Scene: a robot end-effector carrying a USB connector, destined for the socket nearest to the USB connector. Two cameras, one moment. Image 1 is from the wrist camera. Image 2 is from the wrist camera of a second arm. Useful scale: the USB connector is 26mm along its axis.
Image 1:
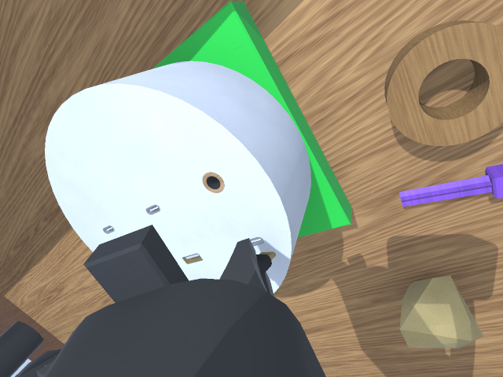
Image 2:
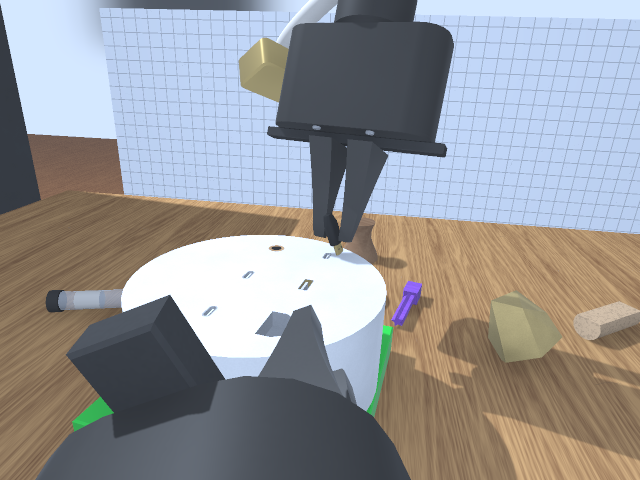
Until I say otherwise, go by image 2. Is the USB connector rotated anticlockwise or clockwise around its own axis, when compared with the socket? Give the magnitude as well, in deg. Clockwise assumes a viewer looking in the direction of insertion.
9 degrees clockwise
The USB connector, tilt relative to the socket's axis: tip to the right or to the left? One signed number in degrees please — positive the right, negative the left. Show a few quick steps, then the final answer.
Tip at [339, 252]
20 mm back along its center line: [330, 223]
If it were straight, that would be at [341, 223]
The difference has a component of 11.0 px to the left
At about 1.61 px/mm, that's 11.0 / 1.61 = 6.8 mm
Its back end leans asin(6.8 / 20) = 20° that way, so its tip points to the right
Answer: +20
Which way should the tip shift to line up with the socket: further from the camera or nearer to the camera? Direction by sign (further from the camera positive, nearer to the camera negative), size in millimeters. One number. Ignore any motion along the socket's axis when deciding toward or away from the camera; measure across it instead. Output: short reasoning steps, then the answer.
Image 2: tip at [339, 252], socket at [327, 255]
Image 1: tip at [268, 254], socket at [254, 242]
Let g be the gap along the axis, d the offset away from image 2's camera, and s the offset to the right in image 2
s ≈ 8.0 mm
In image 2 it looks 2.2 mm out along the axis: 0.92 g + 0.4 d - 0.01 s = 2.2
In image 1 it looks 2.3 mm out along the axis: 0.72 g - 0.63 d + 0.29 s = 2.3
Solving: g = 1.6 mm, d = 1.9 mm
Answer: -1.9
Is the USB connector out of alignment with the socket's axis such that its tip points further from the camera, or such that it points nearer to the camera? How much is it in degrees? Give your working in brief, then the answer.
Tip at [339, 252]
20 mm back along its center line: [330, 223]
If it were straight, that would be at [341, 223]
The difference has a component of 0.7 px further from the camera
At about 0.53 px/mm, that's 0.7 / 0.53 = 1.3 mm
Its back end leans asin(1.3 / 20) = 4° that way, so its tip points nearer to the camera
Answer: 4 degrees nearer
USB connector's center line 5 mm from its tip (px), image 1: [263, 258]
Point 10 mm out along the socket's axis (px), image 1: [247, 257]
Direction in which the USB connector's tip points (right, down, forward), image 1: [0.49, -0.21, 0.84]
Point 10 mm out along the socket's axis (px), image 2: [327, 241]
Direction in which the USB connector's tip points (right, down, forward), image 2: [0.30, 0.91, 0.27]
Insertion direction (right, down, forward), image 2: [-0.04, 0.93, 0.36]
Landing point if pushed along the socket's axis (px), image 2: [339, 255]
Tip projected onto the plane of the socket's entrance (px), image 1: [269, 251]
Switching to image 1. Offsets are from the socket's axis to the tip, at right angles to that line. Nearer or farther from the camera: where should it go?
nearer
